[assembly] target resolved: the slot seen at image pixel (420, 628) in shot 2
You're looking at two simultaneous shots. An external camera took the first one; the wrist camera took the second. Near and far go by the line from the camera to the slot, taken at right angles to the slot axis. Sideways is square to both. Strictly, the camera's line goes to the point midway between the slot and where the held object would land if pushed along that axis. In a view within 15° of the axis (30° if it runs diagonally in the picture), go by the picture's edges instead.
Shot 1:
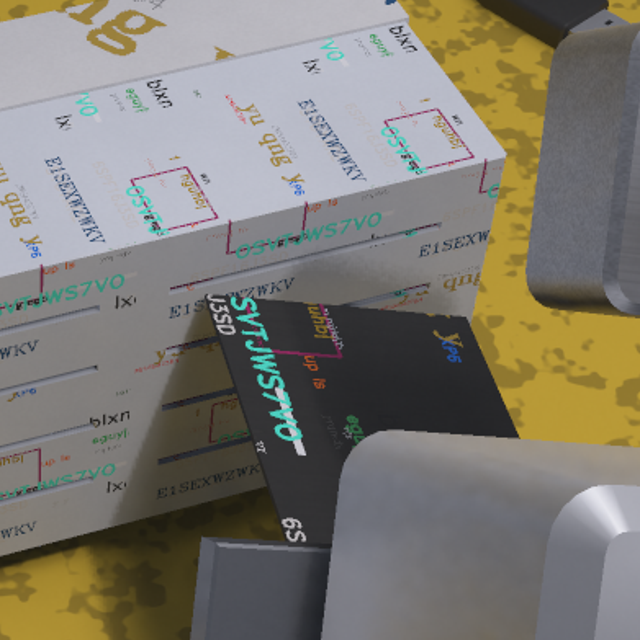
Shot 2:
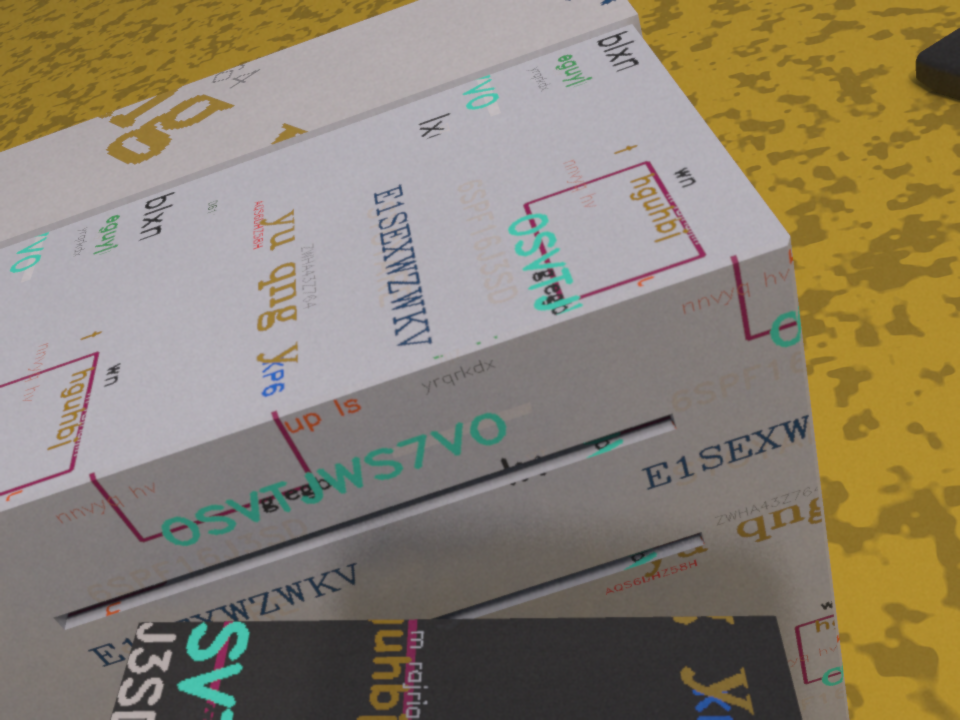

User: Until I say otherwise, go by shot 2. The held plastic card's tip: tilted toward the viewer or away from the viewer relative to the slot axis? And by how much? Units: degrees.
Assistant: 2° toward
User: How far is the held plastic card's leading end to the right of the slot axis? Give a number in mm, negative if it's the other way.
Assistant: 3.2
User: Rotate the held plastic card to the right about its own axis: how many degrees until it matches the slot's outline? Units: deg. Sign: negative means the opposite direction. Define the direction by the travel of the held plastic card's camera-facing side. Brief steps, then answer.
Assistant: Across its tip, its midline runs from (156, 623) to (758, 617)
Matched to the slot, that would run from (184, 668) to (760, 566)
So it's rolled about 16° to the right
Answer: -16
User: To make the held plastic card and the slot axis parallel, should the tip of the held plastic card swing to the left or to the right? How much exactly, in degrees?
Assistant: 9° left
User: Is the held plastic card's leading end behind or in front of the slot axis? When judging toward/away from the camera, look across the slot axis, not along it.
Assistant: In front
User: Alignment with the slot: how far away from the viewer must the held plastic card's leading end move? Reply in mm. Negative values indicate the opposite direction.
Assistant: 7.3
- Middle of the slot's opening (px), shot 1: (299, 318)
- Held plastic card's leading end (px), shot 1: (337, 306)
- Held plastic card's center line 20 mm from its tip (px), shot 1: (366, 380)
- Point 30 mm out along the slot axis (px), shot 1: (365, 425)
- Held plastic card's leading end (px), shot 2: (456, 620)
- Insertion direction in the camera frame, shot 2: [-0.15, -0.61, 0.77]
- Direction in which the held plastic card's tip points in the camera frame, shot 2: [0.00, -0.66, 0.76]
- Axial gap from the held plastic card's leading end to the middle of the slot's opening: 5.3 mm
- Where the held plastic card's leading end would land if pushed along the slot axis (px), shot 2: (448, 572)
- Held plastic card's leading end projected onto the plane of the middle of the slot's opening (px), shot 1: (325, 288)
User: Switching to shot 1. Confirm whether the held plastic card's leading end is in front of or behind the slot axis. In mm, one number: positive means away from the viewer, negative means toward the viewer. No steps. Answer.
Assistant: -3.4
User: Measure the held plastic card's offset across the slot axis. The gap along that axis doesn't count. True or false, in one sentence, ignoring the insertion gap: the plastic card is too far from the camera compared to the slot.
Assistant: False, it is not too far from the camera.
